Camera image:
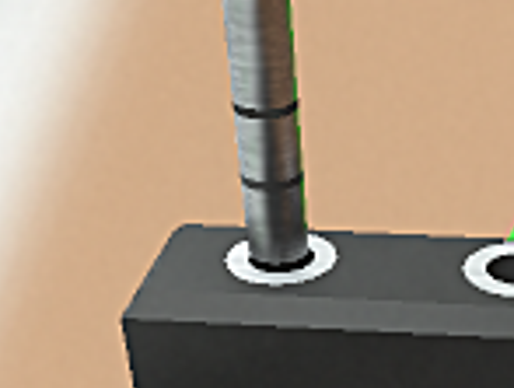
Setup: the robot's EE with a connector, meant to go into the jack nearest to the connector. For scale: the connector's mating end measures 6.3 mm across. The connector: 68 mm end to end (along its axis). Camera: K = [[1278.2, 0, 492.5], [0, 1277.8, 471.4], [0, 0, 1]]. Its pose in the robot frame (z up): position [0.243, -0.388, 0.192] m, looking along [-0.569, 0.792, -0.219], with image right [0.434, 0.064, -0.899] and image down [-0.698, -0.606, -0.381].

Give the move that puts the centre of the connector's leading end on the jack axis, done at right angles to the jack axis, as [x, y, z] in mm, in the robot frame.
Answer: [0.1, 0.2, -0.2]
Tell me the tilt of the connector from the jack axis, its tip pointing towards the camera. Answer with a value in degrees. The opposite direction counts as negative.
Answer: 0
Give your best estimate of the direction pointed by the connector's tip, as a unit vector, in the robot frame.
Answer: [-0.91, 0.00, -0.41]
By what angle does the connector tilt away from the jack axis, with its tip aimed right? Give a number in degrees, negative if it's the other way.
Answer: -1
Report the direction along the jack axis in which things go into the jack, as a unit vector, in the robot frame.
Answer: [-0.91, 0.00, -0.43]
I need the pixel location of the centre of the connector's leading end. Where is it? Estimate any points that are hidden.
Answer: (279, 256)
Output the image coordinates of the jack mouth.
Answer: (281, 257)
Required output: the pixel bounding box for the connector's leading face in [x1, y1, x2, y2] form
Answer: [258, 247, 300, 266]
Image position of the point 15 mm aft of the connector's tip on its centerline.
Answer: (267, 121)
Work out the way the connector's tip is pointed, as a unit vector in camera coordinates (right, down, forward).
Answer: [-0.02, 0.79, 0.61]
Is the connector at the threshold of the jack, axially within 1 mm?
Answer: yes
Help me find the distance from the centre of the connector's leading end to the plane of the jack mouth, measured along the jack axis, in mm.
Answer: 0.2
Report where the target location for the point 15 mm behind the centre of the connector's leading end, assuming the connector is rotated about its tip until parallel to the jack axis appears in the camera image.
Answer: (265, 121)
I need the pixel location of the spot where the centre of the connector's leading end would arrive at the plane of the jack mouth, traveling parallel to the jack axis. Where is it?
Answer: (279, 258)
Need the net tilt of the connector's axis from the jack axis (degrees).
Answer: 1
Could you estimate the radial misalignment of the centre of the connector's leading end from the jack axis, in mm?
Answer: 0.3
